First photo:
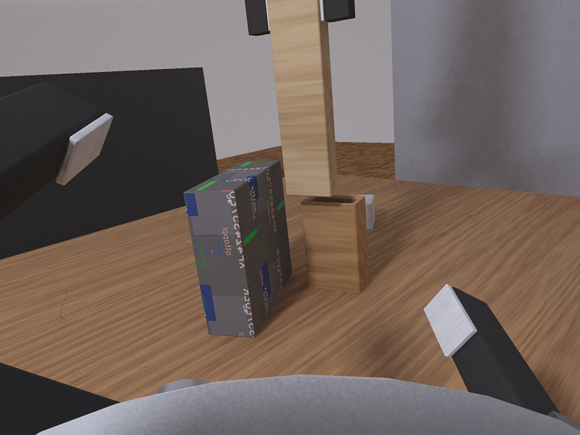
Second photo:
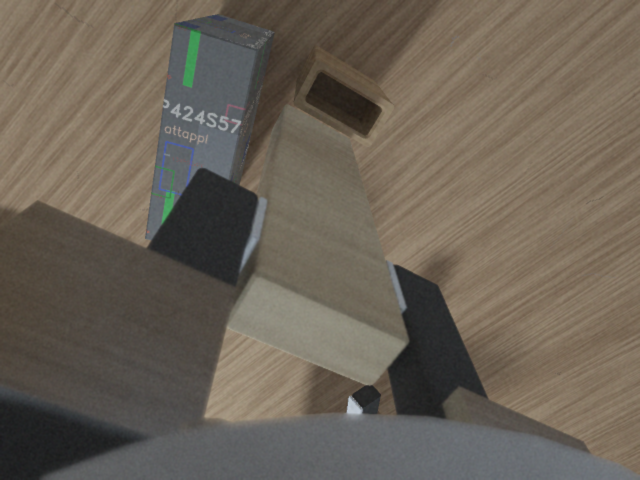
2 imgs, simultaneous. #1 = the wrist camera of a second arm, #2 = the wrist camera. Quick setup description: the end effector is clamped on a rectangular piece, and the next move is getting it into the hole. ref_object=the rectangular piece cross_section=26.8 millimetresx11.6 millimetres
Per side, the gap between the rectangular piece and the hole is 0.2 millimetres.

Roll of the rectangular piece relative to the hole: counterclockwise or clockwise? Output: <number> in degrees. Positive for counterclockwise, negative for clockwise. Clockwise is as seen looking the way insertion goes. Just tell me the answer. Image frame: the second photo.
0

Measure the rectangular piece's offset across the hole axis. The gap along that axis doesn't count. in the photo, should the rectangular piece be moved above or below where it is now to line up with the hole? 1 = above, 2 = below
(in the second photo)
1

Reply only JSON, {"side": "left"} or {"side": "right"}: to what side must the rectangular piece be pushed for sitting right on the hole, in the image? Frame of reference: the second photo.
{"side": "right"}

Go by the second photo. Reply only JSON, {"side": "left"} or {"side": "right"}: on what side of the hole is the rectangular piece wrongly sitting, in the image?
{"side": "left"}

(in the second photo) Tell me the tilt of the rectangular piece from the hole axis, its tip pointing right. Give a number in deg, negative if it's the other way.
0

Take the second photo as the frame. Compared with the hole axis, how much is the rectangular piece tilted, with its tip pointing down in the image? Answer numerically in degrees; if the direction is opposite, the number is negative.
0
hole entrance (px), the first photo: [332, 199]
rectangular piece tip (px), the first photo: [312, 193]
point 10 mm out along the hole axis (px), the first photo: [331, 182]
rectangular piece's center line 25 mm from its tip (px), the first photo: [308, 148]
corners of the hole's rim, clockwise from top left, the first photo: [306, 201], [315, 195], [358, 197], [351, 202]
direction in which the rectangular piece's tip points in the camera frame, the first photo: [0.09, 0.95, 0.30]
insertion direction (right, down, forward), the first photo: [0.10, 0.95, 0.29]
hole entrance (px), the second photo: [344, 105]
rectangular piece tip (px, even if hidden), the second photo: [311, 135]
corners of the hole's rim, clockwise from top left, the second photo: [319, 71], [384, 109], [366, 137], [303, 101]
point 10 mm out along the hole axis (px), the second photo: [346, 111]
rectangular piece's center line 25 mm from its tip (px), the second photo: [312, 157]
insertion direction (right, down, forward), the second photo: [-0.02, -0.47, 0.88]
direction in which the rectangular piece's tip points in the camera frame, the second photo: [-0.03, -0.47, 0.88]
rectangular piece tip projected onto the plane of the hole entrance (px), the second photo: [311, 130]
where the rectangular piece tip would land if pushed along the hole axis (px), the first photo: [313, 205]
